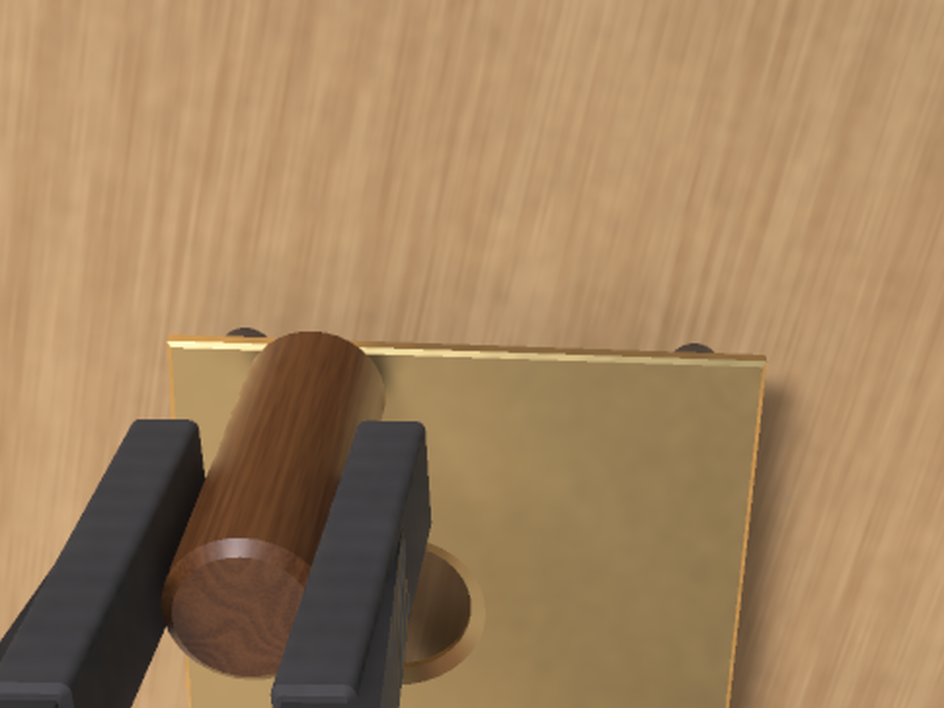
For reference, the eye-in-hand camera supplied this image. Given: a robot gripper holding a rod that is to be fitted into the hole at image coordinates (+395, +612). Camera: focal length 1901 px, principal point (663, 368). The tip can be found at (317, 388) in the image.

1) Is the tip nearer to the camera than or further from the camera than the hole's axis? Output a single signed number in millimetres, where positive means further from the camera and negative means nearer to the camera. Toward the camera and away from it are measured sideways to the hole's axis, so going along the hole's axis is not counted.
-23.0

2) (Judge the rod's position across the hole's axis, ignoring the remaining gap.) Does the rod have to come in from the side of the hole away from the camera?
No

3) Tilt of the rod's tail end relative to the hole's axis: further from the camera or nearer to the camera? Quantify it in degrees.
1 deg nearer

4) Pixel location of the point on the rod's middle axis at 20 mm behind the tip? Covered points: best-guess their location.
(279, 506)

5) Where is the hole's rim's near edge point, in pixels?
(405, 549)

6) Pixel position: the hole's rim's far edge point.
(385, 673)

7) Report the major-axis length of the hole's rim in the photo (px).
152

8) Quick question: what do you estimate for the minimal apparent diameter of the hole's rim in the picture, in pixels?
123

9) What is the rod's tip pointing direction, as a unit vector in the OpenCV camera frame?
[-0.02, -0.45, 0.89]

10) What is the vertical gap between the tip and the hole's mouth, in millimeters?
0.4

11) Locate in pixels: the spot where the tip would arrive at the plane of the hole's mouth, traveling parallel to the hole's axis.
(317, 386)
